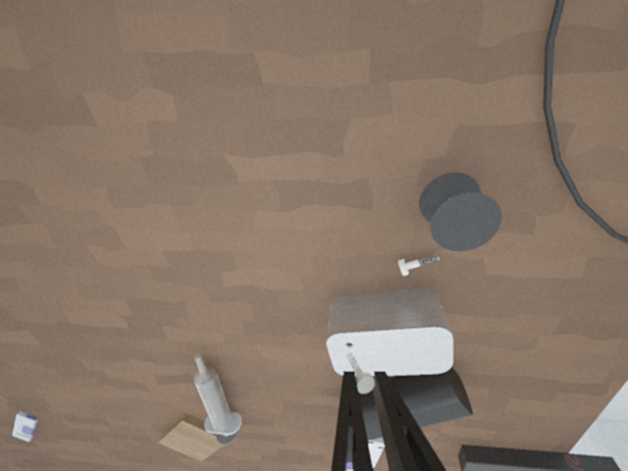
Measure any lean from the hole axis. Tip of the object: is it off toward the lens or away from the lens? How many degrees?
Away from the lens, 15.7°

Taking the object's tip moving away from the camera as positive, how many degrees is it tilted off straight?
15.7°

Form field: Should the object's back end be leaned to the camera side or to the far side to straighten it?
The back end should be leaned 15.7° to the far side.

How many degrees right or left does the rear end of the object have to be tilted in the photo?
21.4° left.

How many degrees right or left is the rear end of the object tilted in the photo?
21.4° right.

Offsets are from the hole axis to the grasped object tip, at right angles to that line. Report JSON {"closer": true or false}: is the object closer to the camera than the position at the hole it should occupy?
{"closer": true}
